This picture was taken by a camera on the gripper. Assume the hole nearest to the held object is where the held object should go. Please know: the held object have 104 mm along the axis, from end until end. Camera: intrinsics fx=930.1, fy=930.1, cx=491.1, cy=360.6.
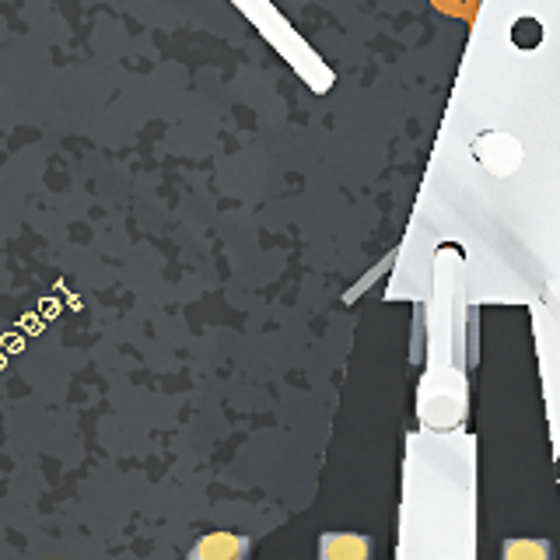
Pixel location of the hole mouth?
[449, 256]
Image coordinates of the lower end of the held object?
[448, 244]
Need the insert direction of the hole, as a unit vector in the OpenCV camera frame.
[-0.04, -0.24, 0.97]
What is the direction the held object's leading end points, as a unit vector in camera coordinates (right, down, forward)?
[-0.03, -0.36, 0.93]
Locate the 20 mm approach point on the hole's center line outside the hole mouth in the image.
[449, 267]
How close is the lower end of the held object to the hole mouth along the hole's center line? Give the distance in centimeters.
Can't tell exactly from nearly end-on: about 0 to 1.2 cm. A look from the side would help.
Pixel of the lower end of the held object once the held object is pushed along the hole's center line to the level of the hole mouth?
[448, 243]
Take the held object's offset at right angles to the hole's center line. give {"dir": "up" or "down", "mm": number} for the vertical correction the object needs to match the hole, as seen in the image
{"dir": "down", "mm": 3}
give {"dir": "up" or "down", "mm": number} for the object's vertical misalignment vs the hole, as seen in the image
{"dir": "up", "mm": 3}
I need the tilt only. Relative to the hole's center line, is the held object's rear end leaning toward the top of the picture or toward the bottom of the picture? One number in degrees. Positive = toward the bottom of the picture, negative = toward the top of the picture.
+7
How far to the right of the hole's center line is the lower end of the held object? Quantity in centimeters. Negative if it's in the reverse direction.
0.0
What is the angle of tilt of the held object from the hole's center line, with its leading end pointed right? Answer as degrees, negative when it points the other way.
0
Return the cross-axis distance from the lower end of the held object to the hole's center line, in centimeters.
0.3 cm
